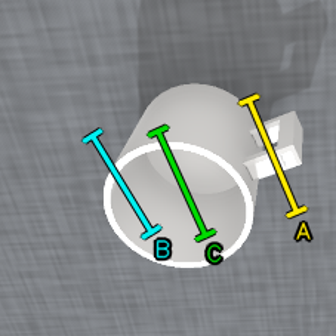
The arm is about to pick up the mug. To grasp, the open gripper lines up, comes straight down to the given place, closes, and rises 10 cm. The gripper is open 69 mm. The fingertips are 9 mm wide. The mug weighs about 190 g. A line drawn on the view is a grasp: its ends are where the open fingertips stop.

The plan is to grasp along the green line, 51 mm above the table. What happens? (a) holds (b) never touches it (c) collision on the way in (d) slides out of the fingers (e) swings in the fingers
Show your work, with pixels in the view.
Open fingertips: [158, 131] and [205, 235]
Way in: a finger hits the mug at [153, 148].
Answer: c
